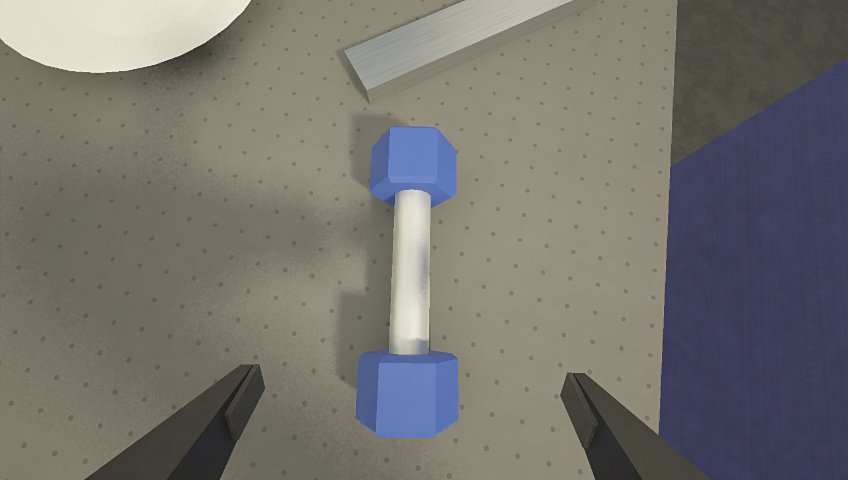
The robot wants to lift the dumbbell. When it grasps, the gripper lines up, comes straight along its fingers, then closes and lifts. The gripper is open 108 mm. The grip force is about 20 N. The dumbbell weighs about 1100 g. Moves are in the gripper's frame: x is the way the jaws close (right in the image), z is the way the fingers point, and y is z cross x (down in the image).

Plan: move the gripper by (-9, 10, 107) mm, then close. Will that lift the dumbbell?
Yes.

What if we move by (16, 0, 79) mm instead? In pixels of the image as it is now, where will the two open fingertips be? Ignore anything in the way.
(351, 265) and (537, 271)

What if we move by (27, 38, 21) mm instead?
(355, 400) and (584, 406)

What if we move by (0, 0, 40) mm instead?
(301, 306) and (530, 313)

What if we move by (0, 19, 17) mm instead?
(288, 375) and (538, 381)
